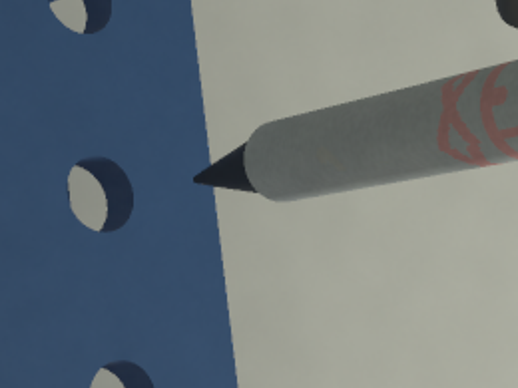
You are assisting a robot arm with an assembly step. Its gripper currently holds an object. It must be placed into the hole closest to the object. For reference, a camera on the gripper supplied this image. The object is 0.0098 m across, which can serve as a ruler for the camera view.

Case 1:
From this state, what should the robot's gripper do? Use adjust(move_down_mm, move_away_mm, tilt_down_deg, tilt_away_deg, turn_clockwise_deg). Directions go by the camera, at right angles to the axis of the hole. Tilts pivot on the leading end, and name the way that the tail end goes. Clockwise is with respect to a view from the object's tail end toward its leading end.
adjust(-2.1, 2.0, -3, 14, 0)
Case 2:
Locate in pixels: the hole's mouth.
[101, 193]
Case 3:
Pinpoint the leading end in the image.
[196, 179]
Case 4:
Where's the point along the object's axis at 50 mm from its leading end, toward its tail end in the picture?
[433, 128]
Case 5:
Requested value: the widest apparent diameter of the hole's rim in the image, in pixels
79 px
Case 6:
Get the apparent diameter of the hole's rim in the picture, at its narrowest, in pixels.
64 px
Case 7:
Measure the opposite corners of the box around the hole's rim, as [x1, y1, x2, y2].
[66, 155, 133, 232]
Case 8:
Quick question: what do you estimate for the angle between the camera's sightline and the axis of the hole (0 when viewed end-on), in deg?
39.7°
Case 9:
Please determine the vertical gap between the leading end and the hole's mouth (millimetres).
20.1 mm
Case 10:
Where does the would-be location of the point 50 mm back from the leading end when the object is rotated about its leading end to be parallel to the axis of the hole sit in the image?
[501, 80]
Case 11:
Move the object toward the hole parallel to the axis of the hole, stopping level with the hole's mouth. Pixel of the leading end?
[95, 212]
